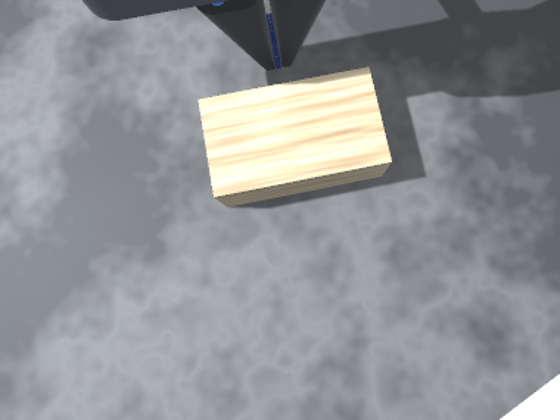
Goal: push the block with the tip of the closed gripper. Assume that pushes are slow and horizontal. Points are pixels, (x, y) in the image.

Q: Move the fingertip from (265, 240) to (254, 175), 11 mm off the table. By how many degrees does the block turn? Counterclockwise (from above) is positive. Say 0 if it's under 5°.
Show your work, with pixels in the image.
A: In the image, it goes mostly up.
The center of mass is at (295, 140).
The push's line passes left of the center of mass.
Pushing up, left of the center of mass, turns it clockwise.
Answer: -20
